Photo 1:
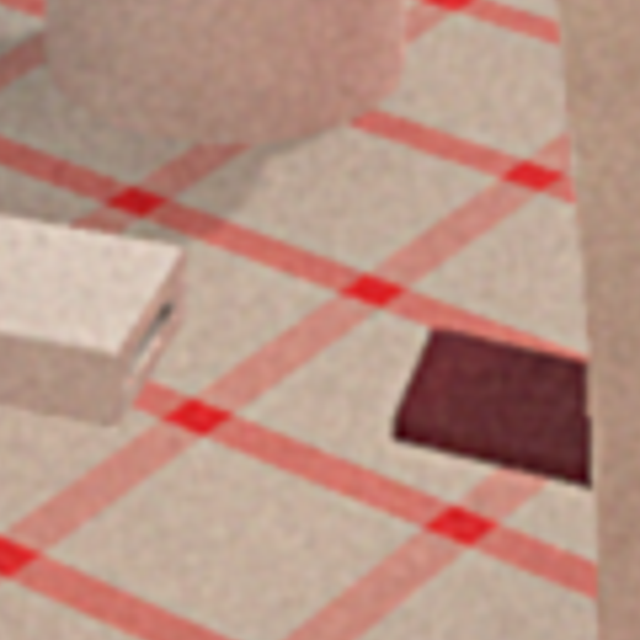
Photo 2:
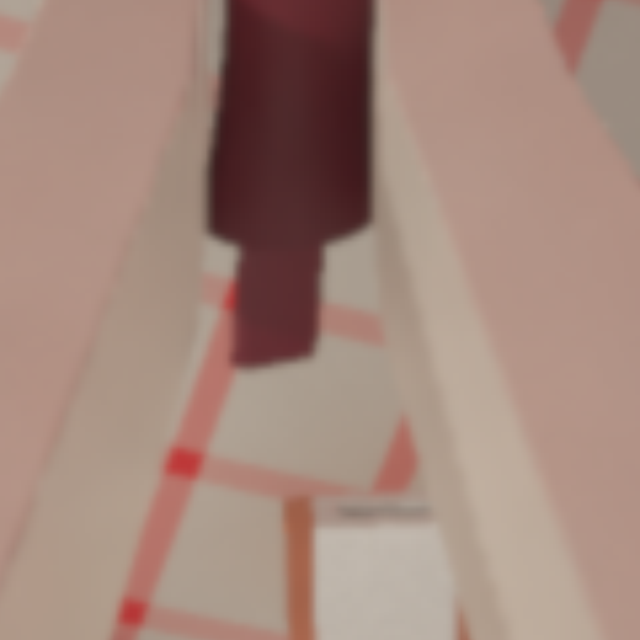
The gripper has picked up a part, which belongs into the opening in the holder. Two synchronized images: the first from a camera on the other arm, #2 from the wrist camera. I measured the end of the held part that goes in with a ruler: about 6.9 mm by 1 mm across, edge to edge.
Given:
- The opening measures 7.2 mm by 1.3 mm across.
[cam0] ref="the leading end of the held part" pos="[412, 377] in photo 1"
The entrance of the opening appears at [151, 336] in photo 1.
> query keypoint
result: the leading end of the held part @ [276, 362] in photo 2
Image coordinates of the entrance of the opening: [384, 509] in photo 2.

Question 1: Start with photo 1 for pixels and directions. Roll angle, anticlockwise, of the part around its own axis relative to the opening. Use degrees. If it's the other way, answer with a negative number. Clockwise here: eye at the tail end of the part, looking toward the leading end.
+24

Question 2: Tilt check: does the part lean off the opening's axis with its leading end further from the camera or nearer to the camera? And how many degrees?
further, 3°

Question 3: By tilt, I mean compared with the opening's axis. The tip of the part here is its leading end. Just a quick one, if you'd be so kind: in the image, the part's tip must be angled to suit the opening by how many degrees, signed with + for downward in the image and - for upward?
+3°

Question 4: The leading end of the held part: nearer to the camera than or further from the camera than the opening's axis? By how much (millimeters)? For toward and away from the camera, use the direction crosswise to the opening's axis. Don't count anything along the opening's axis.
further, 8.5 mm

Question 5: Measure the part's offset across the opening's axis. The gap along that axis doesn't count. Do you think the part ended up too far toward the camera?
No
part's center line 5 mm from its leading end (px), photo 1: [515, 401]
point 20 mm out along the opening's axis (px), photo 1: [583, 415]
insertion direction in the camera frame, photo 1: [-0.92, -0.16, 0.36]
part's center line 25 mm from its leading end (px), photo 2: [298, 46]
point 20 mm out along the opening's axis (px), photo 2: [383, 275]
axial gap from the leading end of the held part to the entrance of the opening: 10.5 mm
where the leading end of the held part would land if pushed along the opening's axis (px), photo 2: [280, 479]
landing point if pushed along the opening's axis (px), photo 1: [199, 338]

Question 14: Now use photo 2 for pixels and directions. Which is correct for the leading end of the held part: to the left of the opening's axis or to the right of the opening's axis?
left
